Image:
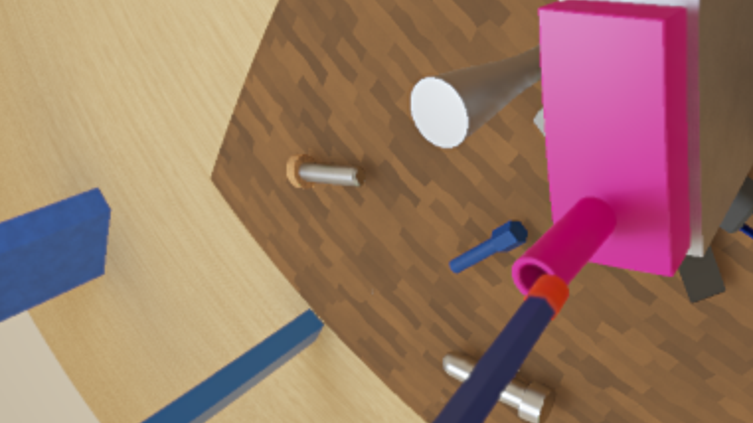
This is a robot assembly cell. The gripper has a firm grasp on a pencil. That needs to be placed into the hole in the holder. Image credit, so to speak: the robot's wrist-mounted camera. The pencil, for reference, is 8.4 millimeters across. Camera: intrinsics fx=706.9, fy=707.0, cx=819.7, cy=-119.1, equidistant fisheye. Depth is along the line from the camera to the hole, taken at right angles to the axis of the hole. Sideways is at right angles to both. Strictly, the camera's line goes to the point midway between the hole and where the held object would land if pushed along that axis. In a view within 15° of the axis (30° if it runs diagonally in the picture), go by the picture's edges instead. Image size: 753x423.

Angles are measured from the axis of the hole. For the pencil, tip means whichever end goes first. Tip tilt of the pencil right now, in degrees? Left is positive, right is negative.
+4°
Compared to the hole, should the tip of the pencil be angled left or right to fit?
Right.
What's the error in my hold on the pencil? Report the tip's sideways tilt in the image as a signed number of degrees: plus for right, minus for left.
-4°
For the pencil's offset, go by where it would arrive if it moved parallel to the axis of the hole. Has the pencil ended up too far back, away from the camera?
No
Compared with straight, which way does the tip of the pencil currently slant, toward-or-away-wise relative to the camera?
Away from the camera
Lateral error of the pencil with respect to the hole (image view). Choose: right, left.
Right
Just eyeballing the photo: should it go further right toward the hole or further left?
It should go further left.
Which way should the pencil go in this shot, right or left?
It should go left.
